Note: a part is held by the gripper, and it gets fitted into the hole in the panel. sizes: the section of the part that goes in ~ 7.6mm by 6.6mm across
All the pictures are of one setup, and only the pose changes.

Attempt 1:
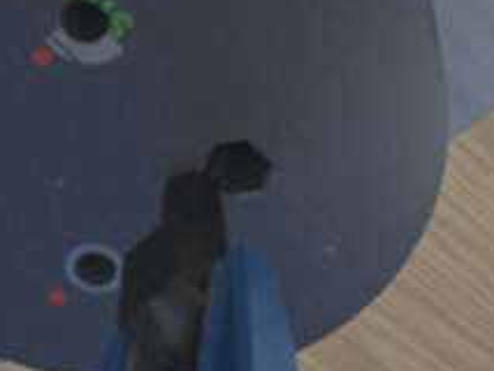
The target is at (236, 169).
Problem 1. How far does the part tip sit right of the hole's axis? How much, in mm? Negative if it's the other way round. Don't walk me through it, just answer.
-5.2

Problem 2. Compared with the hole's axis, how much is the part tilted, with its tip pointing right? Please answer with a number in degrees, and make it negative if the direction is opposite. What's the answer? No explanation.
-9

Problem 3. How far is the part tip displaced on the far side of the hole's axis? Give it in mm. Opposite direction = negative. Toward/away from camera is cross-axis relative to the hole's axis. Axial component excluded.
3.9

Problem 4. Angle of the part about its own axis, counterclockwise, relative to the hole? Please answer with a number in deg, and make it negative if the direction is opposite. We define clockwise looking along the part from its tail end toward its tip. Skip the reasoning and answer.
4

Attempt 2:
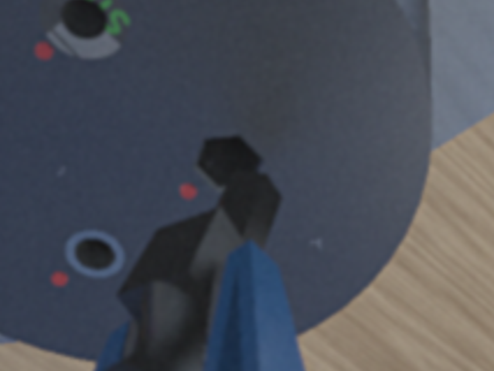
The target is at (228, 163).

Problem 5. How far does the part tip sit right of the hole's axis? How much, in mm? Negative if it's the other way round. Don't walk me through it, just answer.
3.8

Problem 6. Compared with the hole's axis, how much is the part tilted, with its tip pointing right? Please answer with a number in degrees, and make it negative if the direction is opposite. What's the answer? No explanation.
7

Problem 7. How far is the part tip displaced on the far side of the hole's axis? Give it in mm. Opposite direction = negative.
-1.2

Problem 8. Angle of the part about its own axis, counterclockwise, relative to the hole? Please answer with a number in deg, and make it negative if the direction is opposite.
-10

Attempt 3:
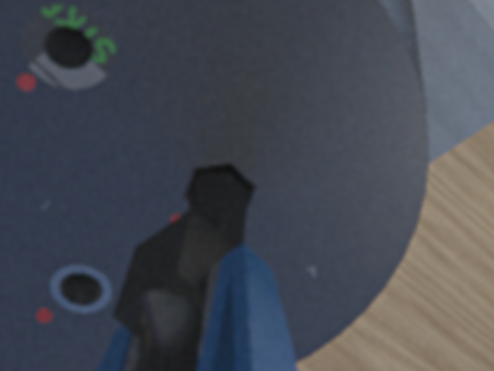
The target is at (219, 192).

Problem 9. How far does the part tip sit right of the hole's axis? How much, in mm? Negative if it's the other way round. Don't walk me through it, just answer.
0.0

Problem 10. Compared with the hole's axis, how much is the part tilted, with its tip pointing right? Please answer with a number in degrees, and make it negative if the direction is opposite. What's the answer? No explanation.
0

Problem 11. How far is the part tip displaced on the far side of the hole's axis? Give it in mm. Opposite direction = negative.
0.0

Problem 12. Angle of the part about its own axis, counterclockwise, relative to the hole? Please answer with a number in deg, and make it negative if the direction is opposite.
0

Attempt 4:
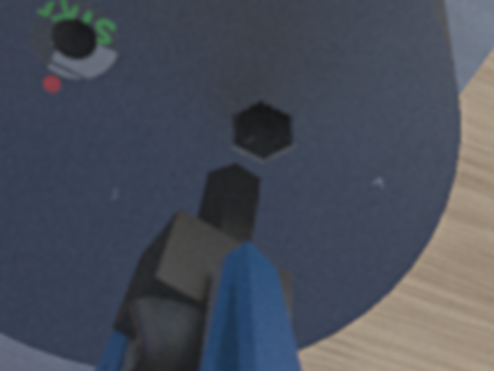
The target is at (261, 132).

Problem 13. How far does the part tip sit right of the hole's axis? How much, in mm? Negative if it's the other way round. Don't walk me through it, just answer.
-2.6

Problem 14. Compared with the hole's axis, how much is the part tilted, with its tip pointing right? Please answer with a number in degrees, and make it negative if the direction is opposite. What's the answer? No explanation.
3

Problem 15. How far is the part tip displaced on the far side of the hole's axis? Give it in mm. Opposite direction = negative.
3.4

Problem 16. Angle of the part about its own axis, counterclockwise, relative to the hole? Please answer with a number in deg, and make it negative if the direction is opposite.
-6

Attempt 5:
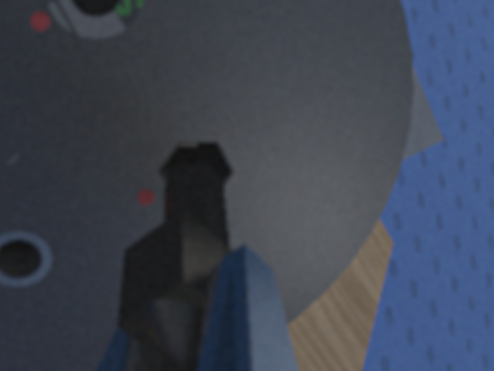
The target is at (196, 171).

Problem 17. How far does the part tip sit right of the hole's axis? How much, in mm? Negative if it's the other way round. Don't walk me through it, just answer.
-0.8

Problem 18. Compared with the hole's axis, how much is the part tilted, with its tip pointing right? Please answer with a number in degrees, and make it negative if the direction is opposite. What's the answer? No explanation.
8

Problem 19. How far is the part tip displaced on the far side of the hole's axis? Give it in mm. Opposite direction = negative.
1.1

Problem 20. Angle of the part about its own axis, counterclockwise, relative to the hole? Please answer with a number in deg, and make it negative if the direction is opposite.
17

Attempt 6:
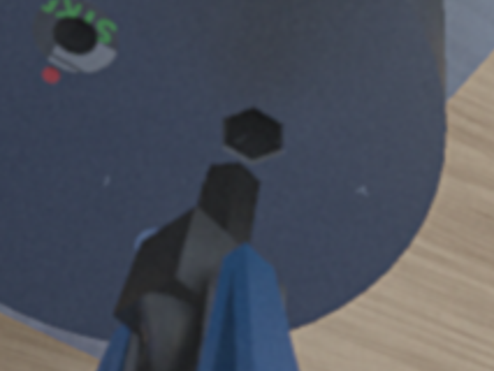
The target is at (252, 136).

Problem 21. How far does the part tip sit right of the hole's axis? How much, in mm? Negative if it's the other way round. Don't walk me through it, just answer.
-1.5

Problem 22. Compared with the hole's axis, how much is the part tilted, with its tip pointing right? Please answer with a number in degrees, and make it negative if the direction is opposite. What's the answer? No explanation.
0

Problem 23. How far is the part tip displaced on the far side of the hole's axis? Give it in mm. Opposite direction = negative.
-0.7

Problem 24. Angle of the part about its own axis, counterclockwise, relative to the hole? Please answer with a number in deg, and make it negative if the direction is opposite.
-17

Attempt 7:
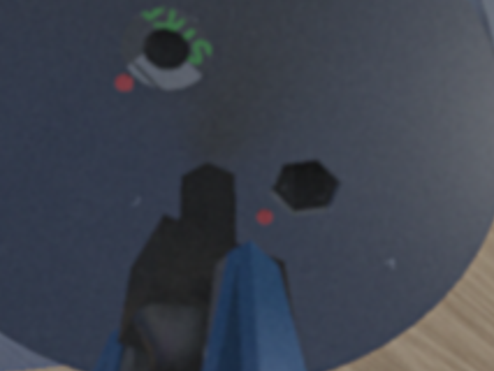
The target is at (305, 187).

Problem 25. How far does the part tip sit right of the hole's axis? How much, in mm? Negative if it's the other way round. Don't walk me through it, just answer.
-12.1

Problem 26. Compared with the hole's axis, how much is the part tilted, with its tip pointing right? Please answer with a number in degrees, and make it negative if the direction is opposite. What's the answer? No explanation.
-4

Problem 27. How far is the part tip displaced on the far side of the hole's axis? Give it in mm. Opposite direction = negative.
-2.5

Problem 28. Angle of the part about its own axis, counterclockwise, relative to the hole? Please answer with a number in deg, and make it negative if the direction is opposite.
21

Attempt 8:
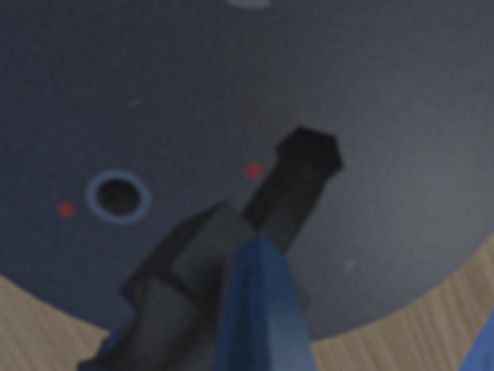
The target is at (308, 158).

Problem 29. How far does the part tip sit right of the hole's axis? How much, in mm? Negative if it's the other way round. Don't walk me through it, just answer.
-0.9

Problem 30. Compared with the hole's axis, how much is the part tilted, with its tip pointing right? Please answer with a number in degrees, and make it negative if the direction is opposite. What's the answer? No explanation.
21

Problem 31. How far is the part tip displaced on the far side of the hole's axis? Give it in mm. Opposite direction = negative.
1.7
